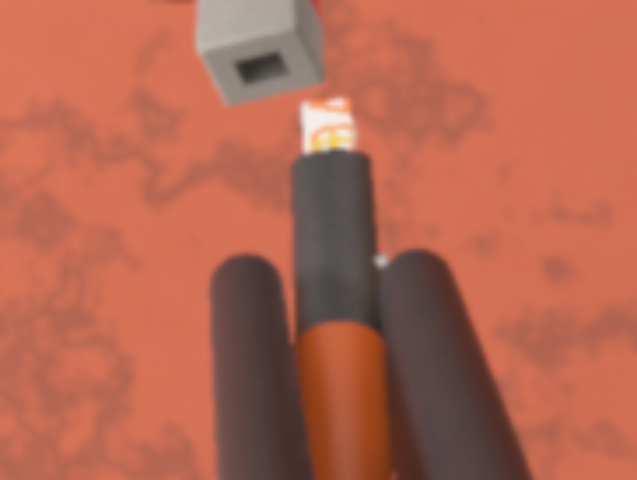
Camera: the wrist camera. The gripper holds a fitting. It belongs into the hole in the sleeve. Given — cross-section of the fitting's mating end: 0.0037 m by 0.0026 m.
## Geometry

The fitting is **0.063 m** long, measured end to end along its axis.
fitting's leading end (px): (328, 112)
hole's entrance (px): (261, 68)
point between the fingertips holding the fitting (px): (332, 352)
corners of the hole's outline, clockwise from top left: (232, 62), (279, 50), (291, 74), (244, 85)
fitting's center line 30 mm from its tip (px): (345, 444)
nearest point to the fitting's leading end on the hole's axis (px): (261, 78)
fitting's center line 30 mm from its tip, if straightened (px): (352, 459)
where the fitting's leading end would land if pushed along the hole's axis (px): (327, 101)
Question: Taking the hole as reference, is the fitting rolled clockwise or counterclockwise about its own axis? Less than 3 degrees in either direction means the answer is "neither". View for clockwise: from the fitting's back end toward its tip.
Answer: clockwise
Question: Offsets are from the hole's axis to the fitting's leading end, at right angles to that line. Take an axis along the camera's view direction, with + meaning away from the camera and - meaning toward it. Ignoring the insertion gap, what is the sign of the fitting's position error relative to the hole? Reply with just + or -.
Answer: +
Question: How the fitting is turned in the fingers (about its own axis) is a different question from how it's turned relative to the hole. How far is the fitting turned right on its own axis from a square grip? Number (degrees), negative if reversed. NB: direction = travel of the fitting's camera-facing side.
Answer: -9
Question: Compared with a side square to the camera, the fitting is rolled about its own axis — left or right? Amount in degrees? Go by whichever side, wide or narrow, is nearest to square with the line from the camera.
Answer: left, 6 degrees
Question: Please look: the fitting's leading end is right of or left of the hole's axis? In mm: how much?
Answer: right, 5.1 mm
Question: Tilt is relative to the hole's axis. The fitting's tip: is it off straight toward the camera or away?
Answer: Away, by 3°.
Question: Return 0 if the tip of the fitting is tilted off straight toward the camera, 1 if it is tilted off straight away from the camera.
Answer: 1
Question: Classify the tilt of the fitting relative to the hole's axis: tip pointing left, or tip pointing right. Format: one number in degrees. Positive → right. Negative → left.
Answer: 1
